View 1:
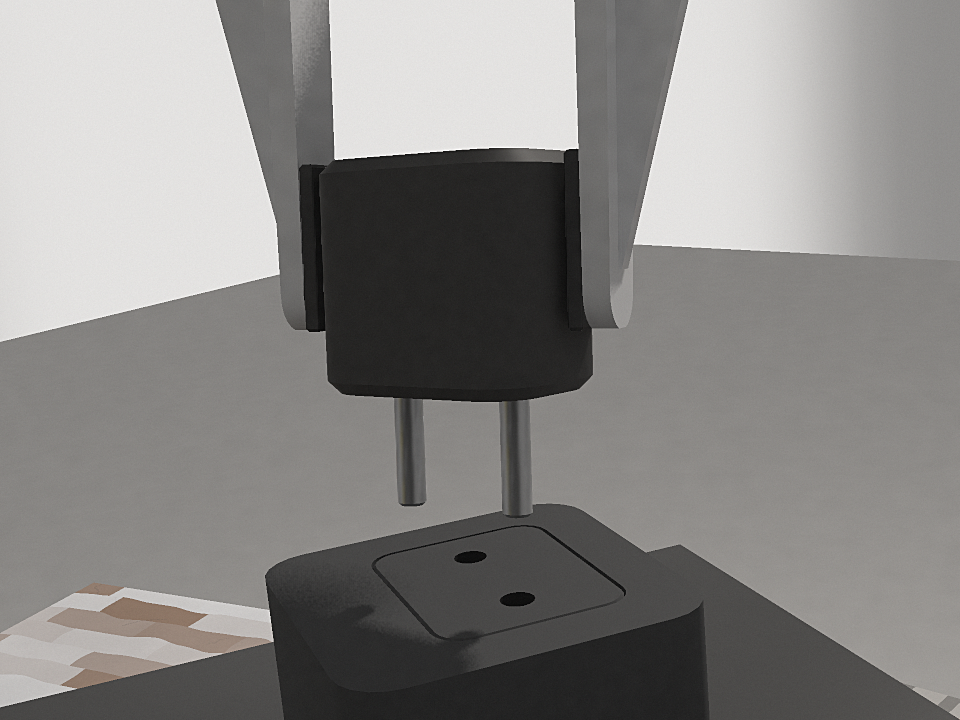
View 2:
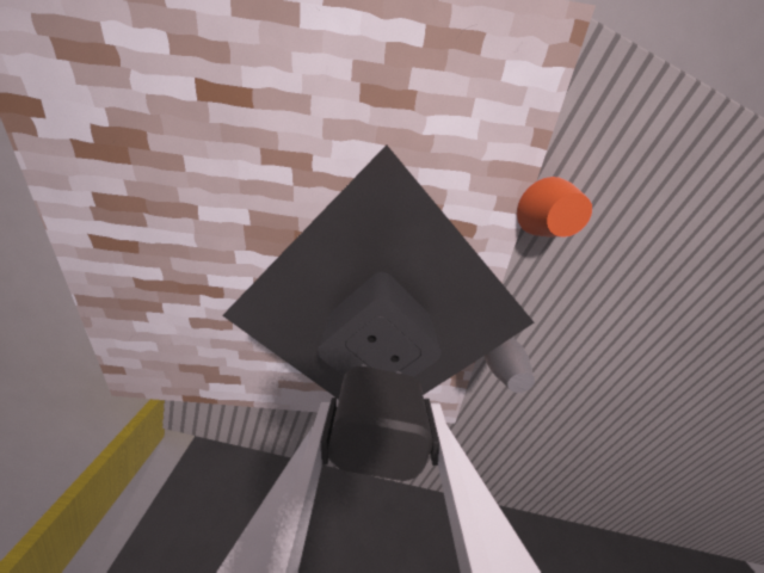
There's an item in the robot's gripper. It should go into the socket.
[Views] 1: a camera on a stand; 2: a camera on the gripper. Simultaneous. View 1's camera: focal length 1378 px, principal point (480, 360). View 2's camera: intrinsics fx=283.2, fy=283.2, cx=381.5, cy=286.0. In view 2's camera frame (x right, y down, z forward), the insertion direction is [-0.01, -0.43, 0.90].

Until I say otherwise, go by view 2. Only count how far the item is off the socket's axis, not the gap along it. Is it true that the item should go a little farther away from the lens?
No
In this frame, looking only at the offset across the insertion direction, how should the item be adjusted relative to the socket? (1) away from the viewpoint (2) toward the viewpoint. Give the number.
2
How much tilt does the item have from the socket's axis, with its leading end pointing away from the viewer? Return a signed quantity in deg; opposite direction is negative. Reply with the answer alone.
9.2
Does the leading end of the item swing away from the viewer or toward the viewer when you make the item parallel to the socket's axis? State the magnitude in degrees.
9.2° toward
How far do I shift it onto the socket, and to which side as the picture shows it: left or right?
1.7 mm to the right
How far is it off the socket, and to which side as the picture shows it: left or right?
1.7 mm to the left
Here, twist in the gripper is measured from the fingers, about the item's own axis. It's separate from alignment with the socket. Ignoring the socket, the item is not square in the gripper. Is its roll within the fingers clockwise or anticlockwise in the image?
Clockwise
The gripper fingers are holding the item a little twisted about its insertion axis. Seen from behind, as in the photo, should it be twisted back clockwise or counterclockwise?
Counterclockwise
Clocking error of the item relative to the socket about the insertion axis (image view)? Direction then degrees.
CCW 33.8 deg
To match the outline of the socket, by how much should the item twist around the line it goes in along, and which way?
Clockwise, 33.8°.
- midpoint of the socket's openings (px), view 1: (492, 577)
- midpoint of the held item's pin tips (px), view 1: (463, 510)
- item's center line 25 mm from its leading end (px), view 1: (457, 339)
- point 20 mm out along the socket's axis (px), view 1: (481, 450)
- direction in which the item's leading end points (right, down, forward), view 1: [0.03, 1.00, 0.09]
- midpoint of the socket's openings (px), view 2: (383, 349)
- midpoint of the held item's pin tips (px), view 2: (380, 370)
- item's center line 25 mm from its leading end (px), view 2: (380, 402)
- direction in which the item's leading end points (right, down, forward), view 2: [0.00, -0.28, 0.96]
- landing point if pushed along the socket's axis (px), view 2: (380, 355)
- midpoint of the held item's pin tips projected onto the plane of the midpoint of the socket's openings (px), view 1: (471, 588)
